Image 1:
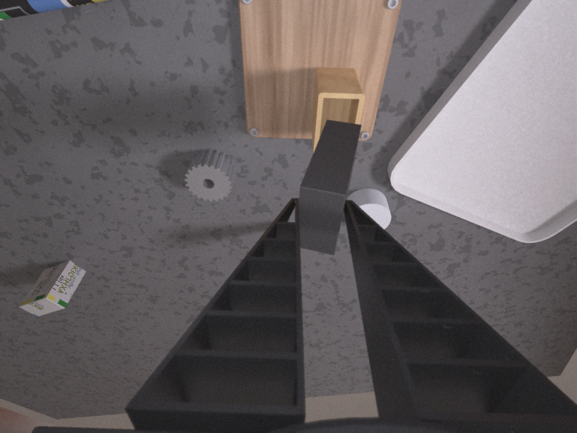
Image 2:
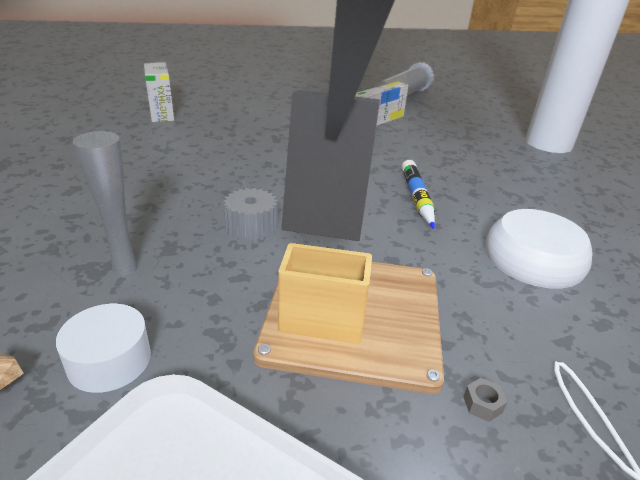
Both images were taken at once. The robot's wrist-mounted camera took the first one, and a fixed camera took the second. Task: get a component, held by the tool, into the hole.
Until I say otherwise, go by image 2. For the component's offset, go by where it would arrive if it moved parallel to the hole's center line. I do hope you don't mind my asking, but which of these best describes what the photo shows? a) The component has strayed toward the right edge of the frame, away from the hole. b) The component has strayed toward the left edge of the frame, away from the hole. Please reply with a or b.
b
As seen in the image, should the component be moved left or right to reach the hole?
Right
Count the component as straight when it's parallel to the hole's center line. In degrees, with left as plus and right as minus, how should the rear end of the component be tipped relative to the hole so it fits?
+2.2°
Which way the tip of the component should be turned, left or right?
It should be turned to the right.
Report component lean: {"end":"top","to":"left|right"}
{"end":"top","to":"right"}
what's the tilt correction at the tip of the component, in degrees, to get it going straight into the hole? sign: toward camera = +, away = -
-13.7°
